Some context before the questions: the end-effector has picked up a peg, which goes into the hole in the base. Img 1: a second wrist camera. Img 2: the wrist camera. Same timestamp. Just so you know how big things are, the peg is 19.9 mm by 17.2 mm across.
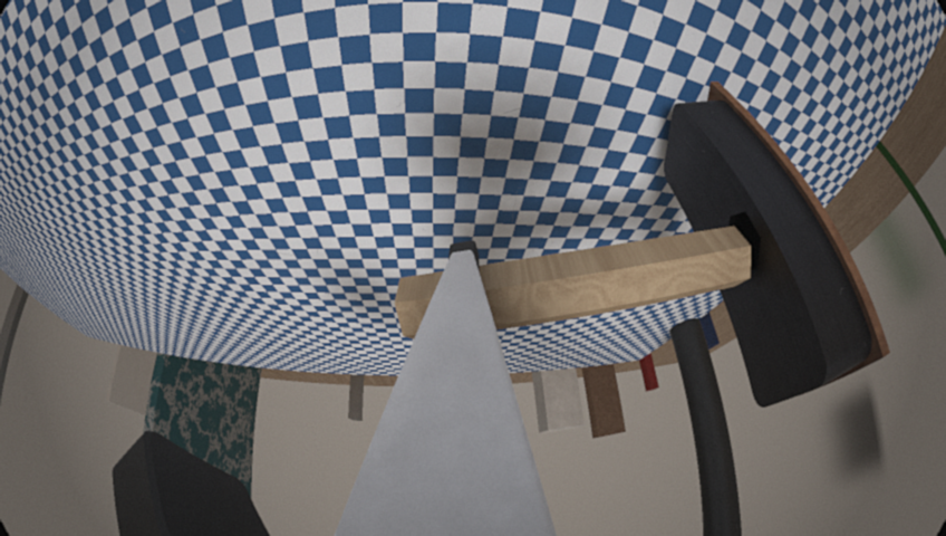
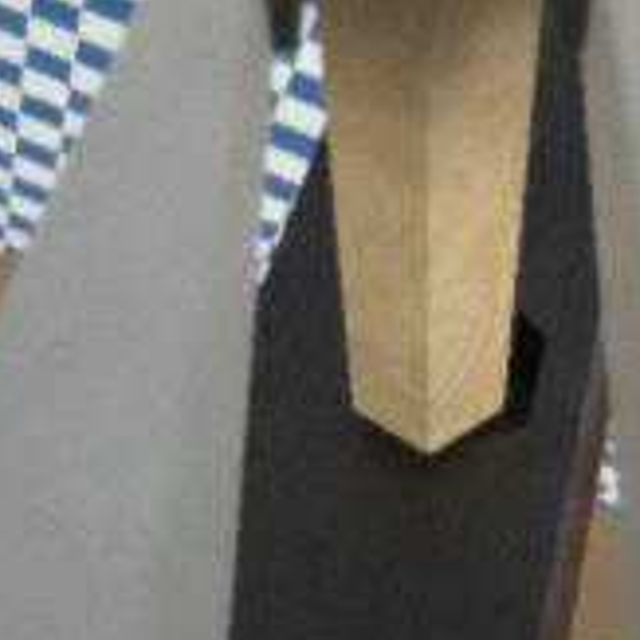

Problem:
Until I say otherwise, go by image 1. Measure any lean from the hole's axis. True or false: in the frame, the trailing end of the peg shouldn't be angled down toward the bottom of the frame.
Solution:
False
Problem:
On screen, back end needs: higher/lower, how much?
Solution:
Lower, 2°
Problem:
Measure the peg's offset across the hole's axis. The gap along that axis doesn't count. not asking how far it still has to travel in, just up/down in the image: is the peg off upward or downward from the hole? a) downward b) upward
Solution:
a
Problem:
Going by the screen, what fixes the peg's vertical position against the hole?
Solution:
Bring it higher
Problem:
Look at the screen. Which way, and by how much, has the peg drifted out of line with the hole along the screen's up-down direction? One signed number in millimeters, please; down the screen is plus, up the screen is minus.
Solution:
+4 mm
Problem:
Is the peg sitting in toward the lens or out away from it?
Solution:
out
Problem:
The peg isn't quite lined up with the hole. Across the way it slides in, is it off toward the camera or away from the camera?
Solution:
away
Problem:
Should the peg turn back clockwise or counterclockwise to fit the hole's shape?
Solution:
clockwise
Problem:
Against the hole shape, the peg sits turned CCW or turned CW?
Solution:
CCW
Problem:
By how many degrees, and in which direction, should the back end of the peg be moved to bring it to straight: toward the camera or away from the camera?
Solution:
4°, away from the camera
